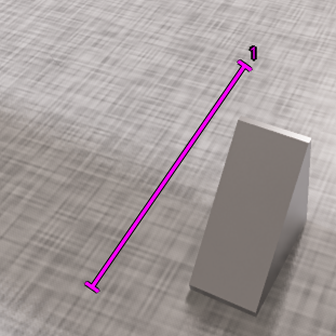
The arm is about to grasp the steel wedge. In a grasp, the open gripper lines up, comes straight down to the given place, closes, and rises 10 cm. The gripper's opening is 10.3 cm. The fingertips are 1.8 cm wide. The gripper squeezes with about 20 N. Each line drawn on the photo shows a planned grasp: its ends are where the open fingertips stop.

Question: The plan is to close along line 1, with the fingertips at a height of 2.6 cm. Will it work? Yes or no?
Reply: No
